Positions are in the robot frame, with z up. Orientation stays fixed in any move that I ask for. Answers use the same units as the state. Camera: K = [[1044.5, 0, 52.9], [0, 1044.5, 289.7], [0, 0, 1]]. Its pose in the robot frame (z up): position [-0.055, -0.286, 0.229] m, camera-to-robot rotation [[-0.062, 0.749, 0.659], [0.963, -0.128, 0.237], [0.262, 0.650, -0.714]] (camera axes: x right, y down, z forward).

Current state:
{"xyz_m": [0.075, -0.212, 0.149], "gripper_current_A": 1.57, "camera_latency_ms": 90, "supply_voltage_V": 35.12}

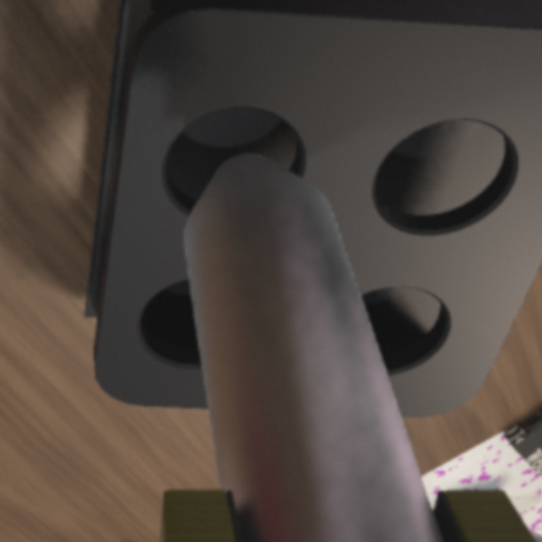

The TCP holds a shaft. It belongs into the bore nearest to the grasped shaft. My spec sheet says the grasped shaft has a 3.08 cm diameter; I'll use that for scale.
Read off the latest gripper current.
1.57 A
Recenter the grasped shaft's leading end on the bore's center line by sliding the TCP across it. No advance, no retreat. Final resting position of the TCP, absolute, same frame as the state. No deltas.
[0.084, -0.211, 0.149]
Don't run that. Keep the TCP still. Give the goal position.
[0.075, -0.212, 0.149]
